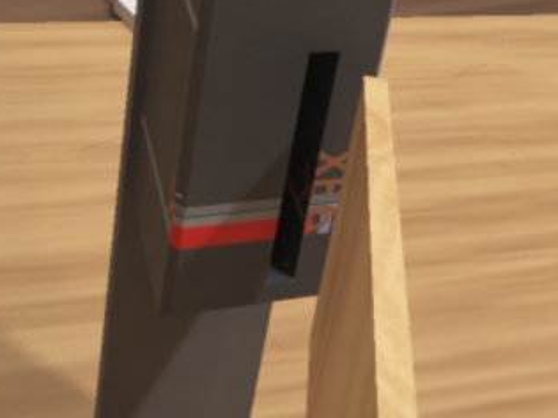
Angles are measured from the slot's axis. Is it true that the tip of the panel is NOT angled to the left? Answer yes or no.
yes

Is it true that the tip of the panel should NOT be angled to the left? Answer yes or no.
no

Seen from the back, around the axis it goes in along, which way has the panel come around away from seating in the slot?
Clockwise

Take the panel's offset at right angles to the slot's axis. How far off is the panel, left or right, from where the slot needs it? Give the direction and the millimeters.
3.6 mm right

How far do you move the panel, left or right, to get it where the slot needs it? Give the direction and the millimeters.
3.6 mm left

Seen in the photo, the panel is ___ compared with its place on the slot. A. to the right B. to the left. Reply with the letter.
A

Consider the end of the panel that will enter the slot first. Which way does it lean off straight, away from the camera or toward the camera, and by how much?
Away from the camera, 19°

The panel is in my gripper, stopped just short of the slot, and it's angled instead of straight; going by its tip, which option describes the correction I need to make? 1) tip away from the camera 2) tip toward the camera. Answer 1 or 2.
2

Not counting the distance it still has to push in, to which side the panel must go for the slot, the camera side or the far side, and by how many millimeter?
To the camera side, 1.8 mm.
